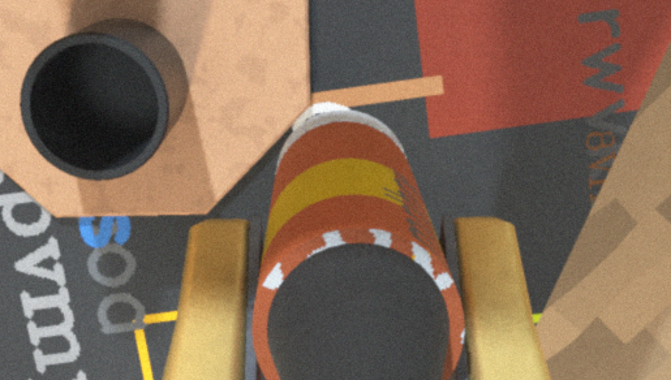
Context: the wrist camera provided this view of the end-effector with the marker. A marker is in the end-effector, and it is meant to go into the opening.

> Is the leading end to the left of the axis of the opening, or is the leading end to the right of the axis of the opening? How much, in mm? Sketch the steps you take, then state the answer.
Leading end at (342, 173), opening at (94, 108)
Gap along the axis ≈ 11.6 mm
Pushed straight in, it lands at (340, 156)
Its miss has a component of 244.9 px right
Scale that way ≈ 7.1 px/mm
Offset = 244.9 / 7.1 = 34.5 mm
So: right, 34.5 mm
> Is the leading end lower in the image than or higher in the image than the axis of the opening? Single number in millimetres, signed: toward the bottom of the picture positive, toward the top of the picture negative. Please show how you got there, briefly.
Leading end at (342, 173), opening at (94, 108)
Gap along the axis ≈ 11.6 mm
Pushed straight in, it lands at (340, 156)
Its miss has a component of 48.3 px toward the bottom of the picture
Scale that way ≈ 7.03 px/mm
Offset = 48.3 / 7.03 = 6.9 mm
So: 6.9
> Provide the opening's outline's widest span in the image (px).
132 px
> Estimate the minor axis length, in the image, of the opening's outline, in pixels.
124 px
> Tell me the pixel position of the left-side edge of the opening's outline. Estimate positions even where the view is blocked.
(29, 108)
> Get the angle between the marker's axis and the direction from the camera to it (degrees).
12 degrees
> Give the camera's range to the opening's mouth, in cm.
16.4 cm
